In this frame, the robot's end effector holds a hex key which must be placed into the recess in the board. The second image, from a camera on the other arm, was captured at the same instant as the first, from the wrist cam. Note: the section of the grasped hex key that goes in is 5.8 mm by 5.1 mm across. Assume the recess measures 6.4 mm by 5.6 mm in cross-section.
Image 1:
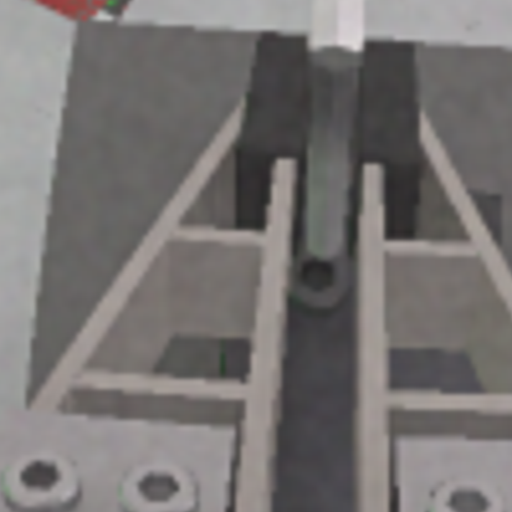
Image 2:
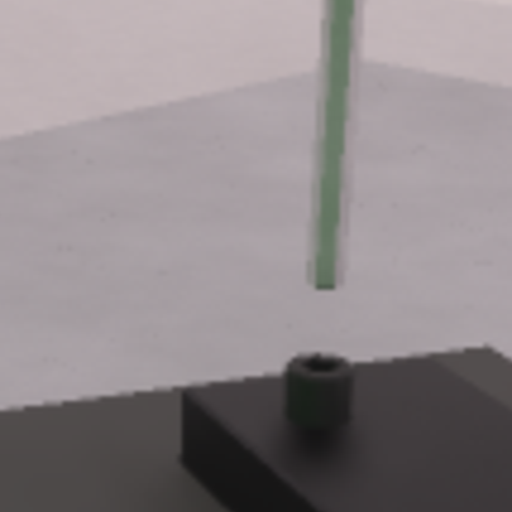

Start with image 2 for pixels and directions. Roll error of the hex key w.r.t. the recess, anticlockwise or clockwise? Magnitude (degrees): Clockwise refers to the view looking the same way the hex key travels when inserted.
Unclear from this view: probably between 7° clockwise and 28° anticlockwise. A closer look or another angle would help.
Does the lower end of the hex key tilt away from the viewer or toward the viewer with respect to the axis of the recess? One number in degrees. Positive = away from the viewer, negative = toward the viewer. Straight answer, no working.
0
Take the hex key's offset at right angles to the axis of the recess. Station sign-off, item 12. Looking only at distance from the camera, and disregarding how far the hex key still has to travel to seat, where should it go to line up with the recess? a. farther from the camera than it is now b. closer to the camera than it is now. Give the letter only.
b
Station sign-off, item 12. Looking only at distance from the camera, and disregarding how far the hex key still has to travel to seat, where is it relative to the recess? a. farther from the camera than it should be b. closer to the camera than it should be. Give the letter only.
a
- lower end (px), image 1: (324, 242)
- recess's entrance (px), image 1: (317, 274)
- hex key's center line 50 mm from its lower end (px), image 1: (331, 117)
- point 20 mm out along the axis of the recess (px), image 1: (319, 237)
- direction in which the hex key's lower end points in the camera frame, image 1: [-0.13, 0.45, 0.88]
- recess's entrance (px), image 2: (320, 365)
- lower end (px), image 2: (325, 285)
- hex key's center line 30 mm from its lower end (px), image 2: (339, 72)
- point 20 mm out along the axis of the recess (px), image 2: (329, 232)
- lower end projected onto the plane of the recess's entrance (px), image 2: (320, 360)
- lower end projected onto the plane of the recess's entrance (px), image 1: (323, 263)
